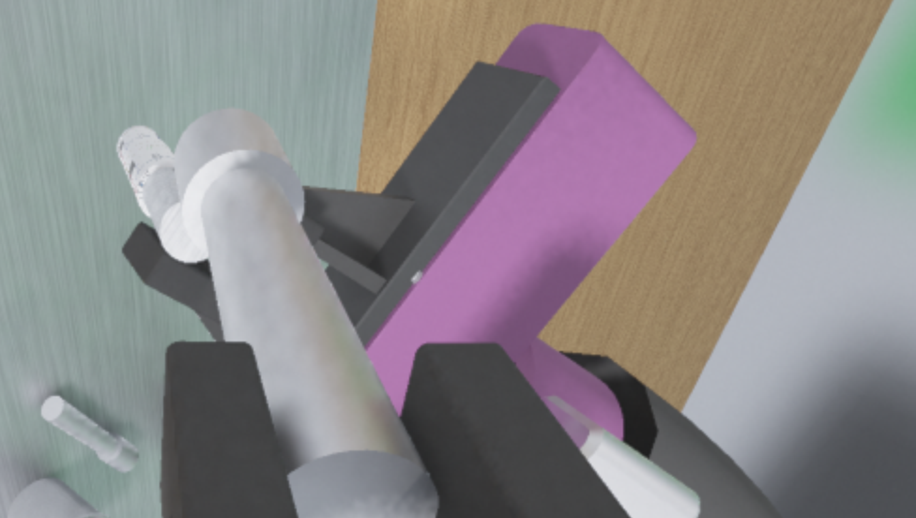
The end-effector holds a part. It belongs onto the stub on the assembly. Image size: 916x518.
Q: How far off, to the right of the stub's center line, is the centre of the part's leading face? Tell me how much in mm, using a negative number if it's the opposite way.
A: +6.1
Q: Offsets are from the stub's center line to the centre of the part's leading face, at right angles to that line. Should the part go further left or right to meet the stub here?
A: left
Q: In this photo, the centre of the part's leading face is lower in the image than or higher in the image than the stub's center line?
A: Higher
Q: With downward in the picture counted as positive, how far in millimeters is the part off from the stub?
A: -14.7 mm
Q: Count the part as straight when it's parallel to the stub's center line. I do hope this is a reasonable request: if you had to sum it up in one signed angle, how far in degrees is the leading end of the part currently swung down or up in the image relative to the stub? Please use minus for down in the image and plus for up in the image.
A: +12.2°
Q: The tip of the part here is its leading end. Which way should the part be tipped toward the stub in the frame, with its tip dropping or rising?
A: dropping
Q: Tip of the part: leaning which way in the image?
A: Right
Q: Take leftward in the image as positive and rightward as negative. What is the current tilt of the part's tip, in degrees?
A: -3.0°
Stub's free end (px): (192,230)
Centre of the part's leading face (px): (226,160)
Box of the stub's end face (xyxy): [160, 199, 223, 261]
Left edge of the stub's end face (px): (160,231)
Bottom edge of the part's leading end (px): (223,209)
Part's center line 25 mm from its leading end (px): (244,211)
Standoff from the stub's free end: 2.6 mm
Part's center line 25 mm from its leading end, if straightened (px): (254,181)
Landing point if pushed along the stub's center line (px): (224,158)
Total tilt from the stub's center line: 12.5°
